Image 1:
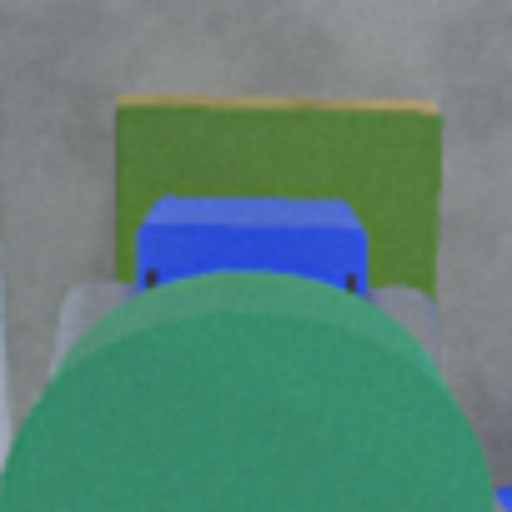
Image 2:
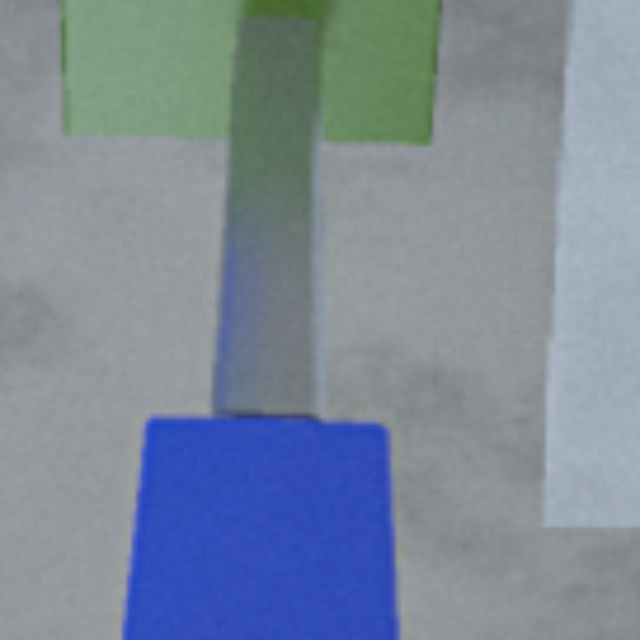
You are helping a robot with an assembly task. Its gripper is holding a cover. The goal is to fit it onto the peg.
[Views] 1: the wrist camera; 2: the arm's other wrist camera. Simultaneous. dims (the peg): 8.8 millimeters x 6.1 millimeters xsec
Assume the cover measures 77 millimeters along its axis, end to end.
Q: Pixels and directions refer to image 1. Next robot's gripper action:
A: It's lined up and straight, so slide it straight on.
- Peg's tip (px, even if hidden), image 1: [251, 274]
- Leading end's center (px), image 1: [251, 280]
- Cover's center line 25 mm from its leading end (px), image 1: [250, 324]
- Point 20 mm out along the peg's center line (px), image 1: [251, 307]
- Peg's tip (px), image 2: [266, 441]
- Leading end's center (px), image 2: [265, 488]
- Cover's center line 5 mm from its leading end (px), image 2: [263, 555]
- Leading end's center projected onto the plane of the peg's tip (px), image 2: [266, 441]
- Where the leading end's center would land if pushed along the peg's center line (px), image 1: [251, 274]
